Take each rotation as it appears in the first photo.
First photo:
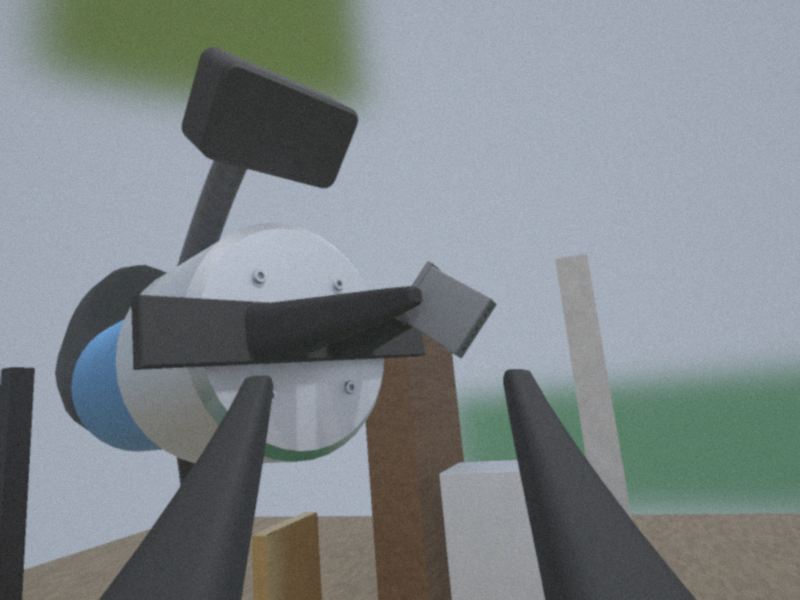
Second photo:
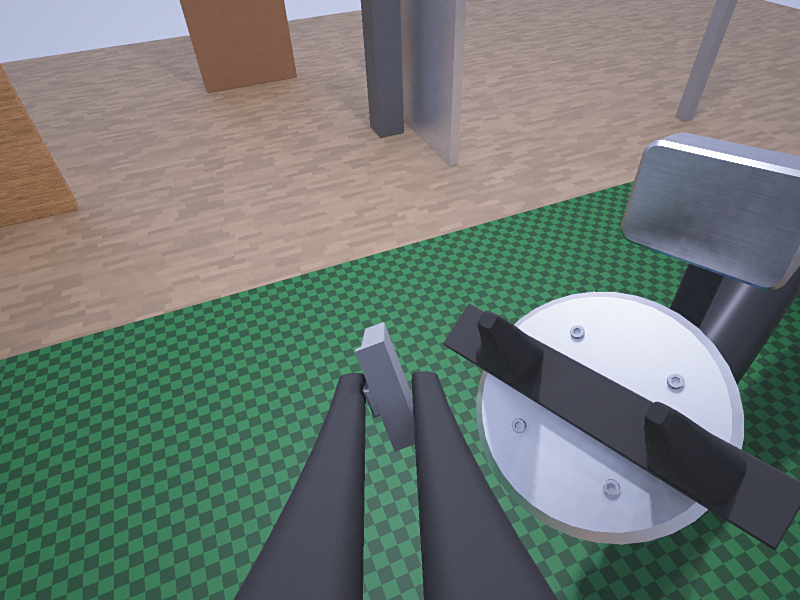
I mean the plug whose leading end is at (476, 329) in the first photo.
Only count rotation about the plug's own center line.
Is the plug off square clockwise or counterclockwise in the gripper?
clockwise
